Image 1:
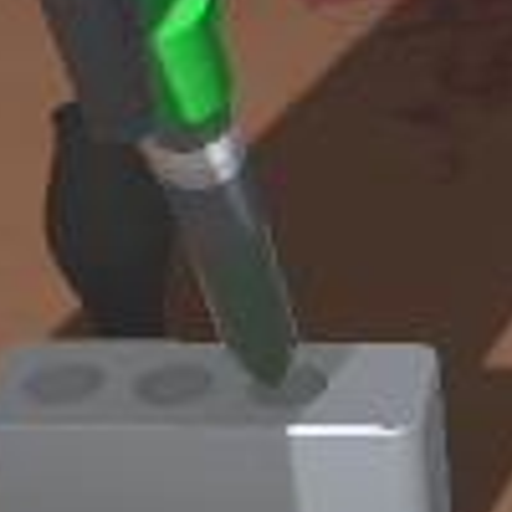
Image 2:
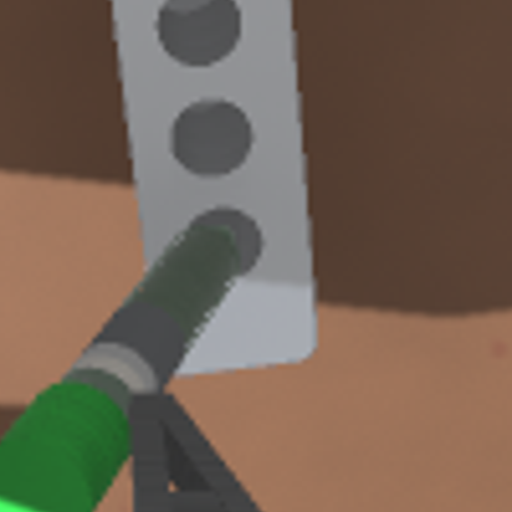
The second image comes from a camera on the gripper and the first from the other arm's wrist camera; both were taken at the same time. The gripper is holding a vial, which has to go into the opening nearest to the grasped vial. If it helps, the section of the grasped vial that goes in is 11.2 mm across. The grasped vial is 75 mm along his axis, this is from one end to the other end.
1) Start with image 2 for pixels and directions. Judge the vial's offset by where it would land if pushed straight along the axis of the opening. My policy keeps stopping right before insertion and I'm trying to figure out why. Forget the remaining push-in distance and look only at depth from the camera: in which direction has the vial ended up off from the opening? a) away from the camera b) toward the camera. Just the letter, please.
b
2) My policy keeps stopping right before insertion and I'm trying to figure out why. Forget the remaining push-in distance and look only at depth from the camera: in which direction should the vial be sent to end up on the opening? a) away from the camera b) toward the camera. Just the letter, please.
a
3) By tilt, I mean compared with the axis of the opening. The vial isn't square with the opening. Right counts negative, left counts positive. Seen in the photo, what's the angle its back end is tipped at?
21°
